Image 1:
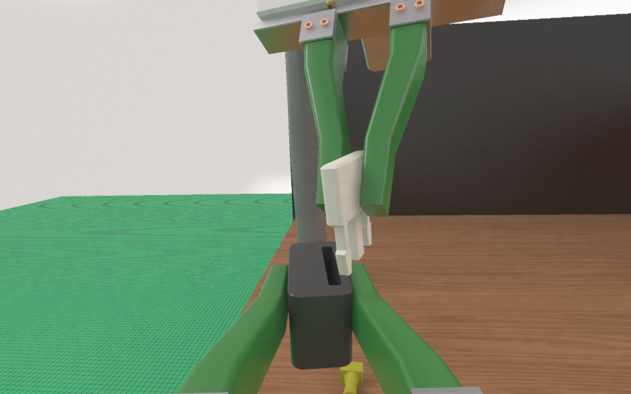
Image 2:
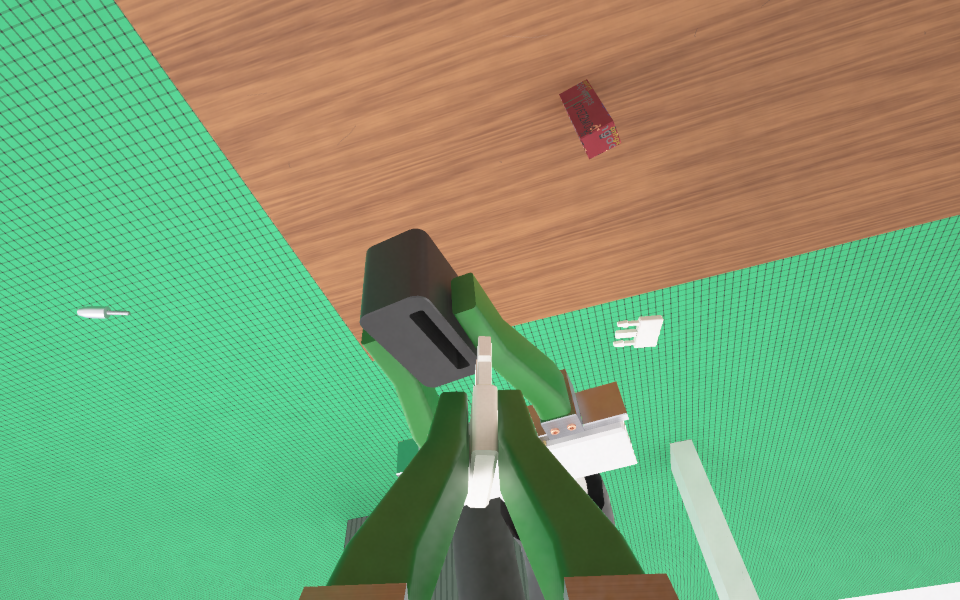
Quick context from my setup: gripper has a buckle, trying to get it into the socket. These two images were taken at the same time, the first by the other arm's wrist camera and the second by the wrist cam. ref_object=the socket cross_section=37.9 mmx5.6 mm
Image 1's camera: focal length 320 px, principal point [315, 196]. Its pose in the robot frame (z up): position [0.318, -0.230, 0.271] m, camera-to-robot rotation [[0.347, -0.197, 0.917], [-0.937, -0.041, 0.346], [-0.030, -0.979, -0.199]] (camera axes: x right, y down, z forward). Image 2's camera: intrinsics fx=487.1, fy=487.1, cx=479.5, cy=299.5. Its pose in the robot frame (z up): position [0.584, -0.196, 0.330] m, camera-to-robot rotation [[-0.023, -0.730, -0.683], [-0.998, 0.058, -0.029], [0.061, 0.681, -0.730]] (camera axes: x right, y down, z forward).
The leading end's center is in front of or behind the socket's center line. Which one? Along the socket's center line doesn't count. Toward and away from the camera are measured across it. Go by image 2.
behind

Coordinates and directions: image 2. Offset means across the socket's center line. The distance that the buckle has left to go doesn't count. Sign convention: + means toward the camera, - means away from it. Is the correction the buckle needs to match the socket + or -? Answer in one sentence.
The correction is +.

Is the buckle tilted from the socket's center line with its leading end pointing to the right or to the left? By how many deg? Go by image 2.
6° right

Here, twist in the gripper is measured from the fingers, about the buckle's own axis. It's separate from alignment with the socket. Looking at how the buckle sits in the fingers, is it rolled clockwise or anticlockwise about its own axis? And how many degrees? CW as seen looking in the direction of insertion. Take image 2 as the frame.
5° clockwise

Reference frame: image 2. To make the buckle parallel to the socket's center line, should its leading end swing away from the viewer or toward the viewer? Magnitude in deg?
0°

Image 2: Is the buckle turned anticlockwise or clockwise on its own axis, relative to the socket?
clockwise

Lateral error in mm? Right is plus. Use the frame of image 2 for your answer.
13.7 mm

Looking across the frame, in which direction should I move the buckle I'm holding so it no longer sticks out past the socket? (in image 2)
To the left.
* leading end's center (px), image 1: [356, 257]
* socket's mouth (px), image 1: [330, 263]
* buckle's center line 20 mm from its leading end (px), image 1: [352, 213]
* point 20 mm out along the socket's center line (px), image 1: [330, 223]
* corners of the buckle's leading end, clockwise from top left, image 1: [363, 242], [371, 242], [349, 275], [338, 274]
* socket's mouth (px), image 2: [441, 342]
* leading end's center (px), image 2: [481, 364]
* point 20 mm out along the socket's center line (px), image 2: [444, 389]
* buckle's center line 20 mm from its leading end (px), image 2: [481, 413]
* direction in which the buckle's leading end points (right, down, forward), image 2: [0.01, -0.73, 0.68]
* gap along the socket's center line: 7.9 mm
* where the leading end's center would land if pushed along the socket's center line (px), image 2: [479, 347]
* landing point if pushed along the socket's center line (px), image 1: [356, 273]
